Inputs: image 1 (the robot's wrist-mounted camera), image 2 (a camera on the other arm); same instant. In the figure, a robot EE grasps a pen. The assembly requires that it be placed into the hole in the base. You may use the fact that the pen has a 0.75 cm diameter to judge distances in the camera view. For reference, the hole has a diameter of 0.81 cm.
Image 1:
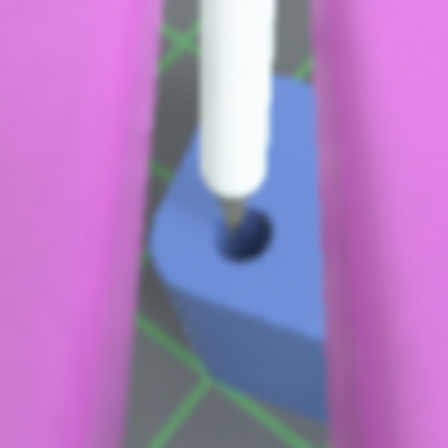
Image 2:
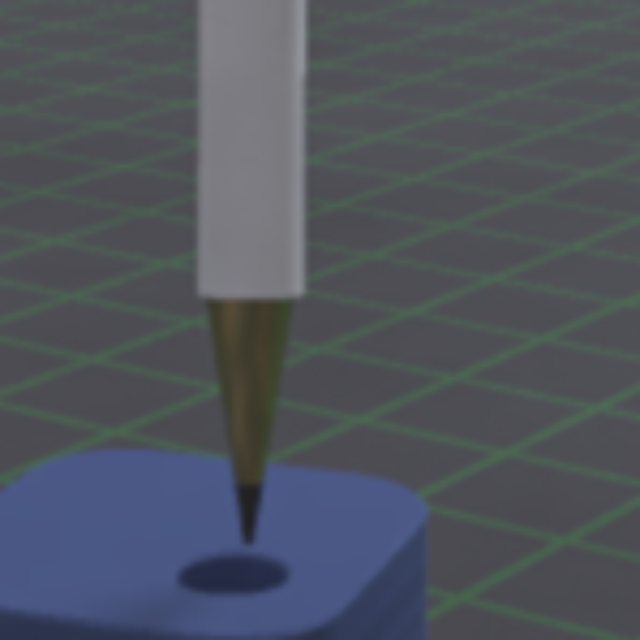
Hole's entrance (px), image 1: [242, 232]
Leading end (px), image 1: [231, 233]
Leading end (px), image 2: [248, 544]
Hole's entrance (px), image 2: [231, 573]
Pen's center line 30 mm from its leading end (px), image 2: [251, 121]
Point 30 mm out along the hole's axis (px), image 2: [231, 163]
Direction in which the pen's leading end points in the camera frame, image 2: [-0.01, 1.00, 0.01]
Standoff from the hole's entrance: 0.3 cm
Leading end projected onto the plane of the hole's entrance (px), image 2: [248, 577]
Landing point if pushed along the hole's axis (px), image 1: [234, 241]
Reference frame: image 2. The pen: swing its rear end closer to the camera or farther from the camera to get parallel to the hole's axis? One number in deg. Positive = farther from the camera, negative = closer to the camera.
-10
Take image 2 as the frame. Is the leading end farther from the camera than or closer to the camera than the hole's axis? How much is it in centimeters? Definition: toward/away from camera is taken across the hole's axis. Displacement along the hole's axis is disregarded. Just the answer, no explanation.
Closer, 0.1 cm
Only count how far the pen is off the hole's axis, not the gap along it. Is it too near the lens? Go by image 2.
Yes
